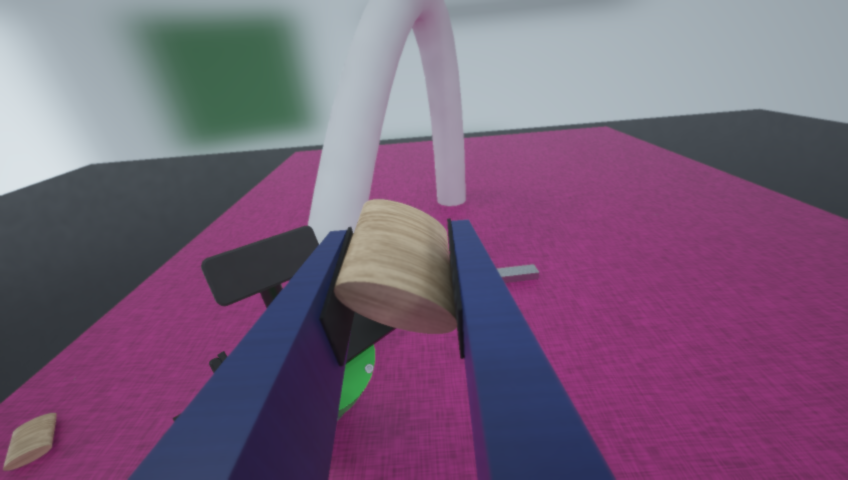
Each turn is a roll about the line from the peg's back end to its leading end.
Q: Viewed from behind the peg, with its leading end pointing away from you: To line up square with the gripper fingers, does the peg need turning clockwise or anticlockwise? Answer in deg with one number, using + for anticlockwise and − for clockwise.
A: 30
